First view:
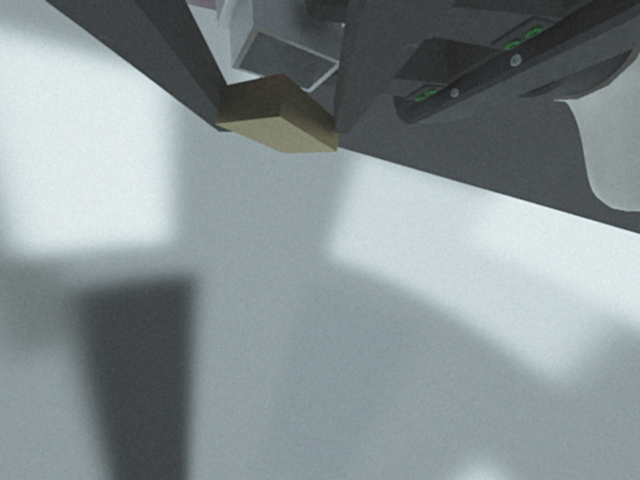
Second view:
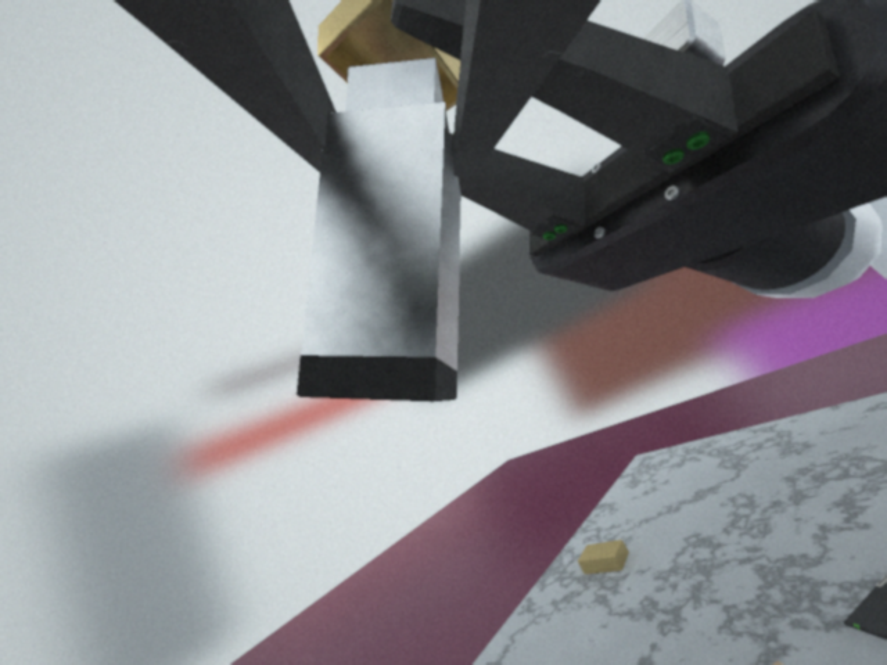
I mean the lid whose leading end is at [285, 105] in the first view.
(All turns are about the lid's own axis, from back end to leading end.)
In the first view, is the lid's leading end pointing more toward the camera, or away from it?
Away
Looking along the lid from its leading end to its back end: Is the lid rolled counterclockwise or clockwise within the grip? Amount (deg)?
Clockwise, 31°
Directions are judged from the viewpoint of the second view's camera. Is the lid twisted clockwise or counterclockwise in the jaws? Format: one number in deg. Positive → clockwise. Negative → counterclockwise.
31
